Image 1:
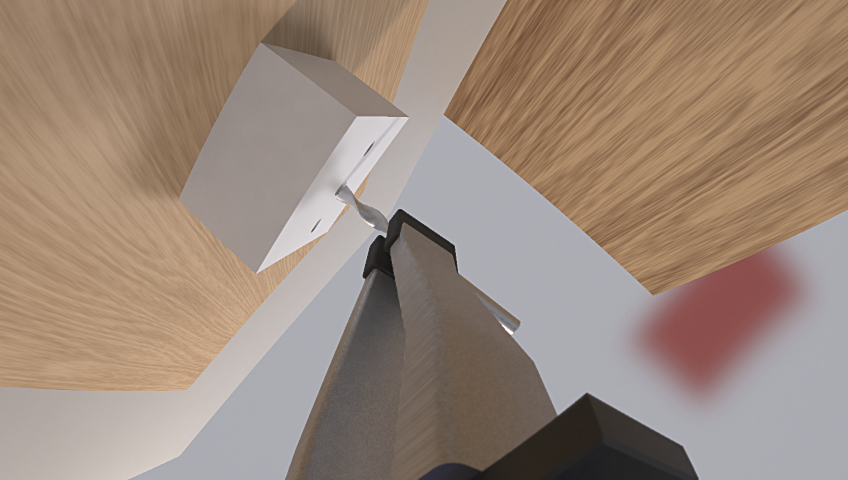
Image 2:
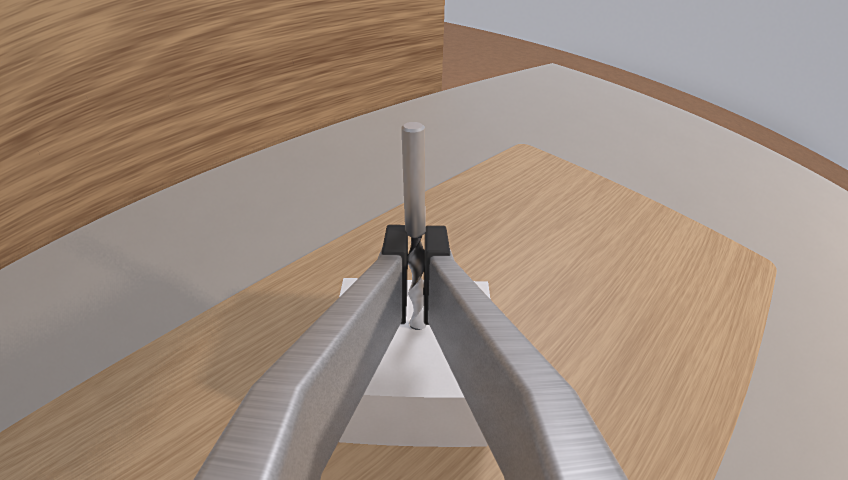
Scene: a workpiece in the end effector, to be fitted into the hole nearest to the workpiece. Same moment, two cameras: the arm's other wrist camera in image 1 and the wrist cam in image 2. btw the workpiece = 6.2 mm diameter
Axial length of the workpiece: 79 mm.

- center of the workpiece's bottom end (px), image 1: x=341, y=192
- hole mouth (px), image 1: x=341, y=188
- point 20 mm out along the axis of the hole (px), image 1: x=383, y=223
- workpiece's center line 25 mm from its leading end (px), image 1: x=396, y=235
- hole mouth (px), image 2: x=417, y=322
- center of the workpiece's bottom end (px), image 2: x=417, y=325
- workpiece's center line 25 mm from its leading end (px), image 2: x=416, y=276
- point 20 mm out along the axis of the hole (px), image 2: x=418, y=285
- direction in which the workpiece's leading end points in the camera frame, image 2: [0.00, 0.79, 0.61]
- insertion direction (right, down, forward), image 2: [-0.02, 0.79, 0.61]
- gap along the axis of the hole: 1.4 mm
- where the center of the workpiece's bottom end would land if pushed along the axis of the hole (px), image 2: x=417, y=328
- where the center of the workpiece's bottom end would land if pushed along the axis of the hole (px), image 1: x=338, y=189
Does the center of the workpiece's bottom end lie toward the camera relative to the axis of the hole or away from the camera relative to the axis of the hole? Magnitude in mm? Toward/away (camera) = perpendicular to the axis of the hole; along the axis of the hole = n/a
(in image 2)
2.7 mm toward
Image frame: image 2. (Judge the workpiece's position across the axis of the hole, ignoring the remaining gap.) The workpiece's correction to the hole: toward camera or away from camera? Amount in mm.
Away from camera, 2.7 mm.
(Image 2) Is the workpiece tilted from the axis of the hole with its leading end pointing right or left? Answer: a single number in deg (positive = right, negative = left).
+1.4
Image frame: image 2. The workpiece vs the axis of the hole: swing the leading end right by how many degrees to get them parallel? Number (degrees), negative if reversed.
-1.4
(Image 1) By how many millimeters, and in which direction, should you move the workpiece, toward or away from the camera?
2.5 mm away from the camera
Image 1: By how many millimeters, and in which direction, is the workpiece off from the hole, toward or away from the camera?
2.5 mm toward the camera
